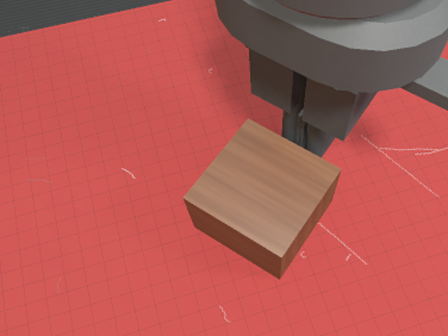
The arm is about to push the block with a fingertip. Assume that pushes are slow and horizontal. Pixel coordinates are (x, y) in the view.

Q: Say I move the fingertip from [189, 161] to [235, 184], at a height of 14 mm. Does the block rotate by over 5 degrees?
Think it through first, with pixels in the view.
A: In the view, it goes mostly right.
The center of mass is at [264, 199].
The push's line passes through the center of mass.
Pushing right, through the center of mass, slides it with almost no turn.
Answer: No.
